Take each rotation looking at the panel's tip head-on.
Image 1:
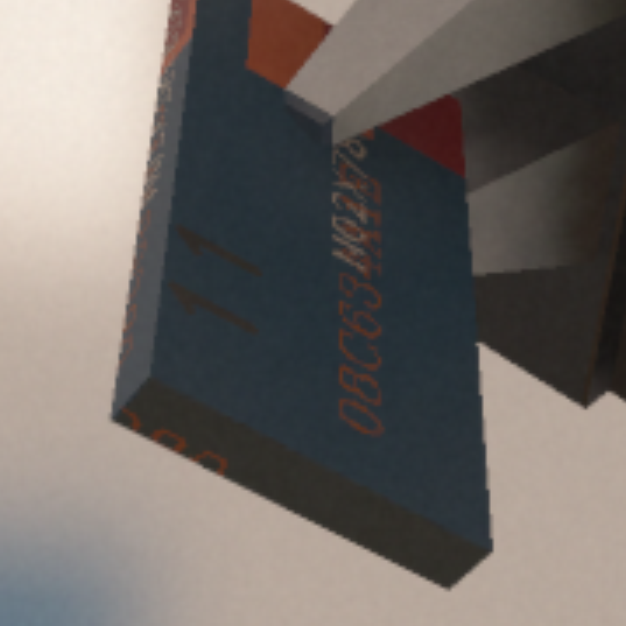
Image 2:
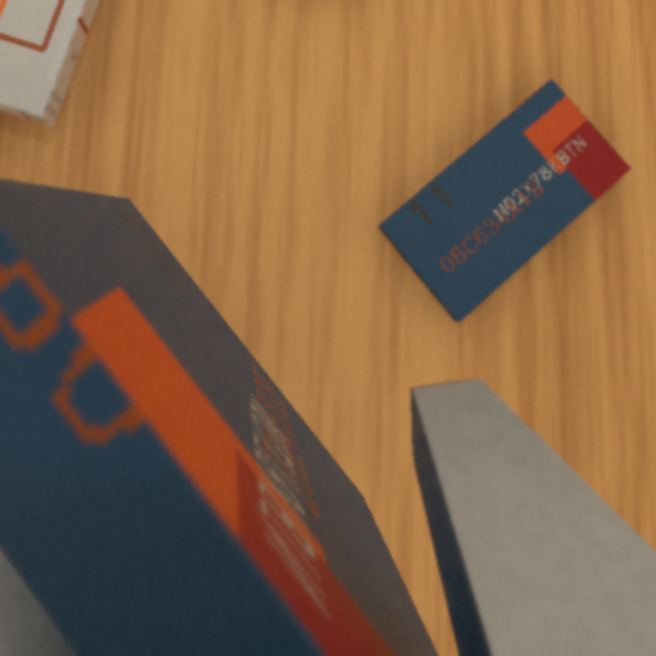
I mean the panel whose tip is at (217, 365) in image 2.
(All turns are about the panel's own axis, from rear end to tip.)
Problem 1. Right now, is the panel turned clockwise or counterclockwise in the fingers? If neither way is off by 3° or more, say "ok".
Clockwise
